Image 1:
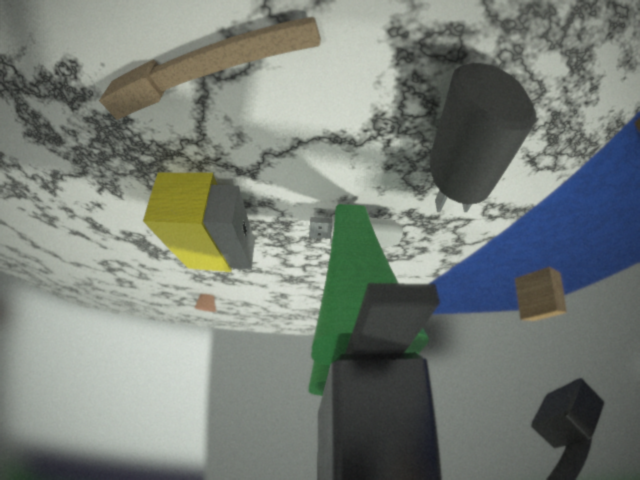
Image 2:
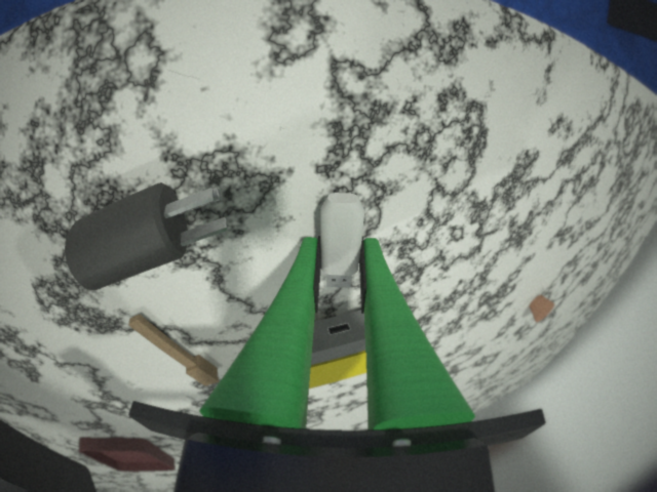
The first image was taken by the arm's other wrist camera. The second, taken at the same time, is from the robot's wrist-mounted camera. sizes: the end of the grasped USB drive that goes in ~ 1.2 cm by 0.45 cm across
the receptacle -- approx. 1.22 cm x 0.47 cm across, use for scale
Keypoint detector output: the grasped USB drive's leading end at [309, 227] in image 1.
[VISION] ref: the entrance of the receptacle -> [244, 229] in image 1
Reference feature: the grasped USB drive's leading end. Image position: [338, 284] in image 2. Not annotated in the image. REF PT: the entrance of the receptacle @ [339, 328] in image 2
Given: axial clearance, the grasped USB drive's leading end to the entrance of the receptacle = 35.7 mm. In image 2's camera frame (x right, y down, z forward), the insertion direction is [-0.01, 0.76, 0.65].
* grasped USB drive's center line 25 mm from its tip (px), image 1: [354, 230]
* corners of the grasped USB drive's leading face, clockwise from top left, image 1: [310, 216], [310, 222], [308, 237], [309, 232]
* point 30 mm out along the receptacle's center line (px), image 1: [298, 232]
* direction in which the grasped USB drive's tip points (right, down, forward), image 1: [-1.00, -0.08, -0.04]
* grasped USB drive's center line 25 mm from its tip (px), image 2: [340, 247]
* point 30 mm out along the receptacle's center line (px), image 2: [341, 295]
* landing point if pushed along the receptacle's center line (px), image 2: [336, 324]
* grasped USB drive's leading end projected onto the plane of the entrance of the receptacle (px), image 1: [245, 223]

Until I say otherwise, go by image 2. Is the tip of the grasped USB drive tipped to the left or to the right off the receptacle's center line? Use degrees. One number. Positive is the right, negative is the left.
0

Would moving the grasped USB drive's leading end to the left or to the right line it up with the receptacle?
right

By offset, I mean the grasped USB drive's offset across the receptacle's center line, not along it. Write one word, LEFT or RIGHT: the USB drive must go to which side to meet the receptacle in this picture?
RIGHT

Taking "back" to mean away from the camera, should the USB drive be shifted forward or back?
forward

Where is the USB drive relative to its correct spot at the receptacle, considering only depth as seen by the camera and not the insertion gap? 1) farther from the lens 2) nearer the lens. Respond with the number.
1

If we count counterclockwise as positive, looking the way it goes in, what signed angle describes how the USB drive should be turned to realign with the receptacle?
19°

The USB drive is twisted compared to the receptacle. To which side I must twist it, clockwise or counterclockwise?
Counterclockwise

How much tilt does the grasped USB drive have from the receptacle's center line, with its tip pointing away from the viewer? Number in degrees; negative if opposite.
2

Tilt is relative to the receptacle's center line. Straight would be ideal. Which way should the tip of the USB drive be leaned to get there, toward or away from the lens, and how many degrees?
Toward the lens, 2°

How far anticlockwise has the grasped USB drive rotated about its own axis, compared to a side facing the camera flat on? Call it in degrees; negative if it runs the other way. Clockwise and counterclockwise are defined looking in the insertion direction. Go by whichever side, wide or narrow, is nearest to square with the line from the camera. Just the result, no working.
2
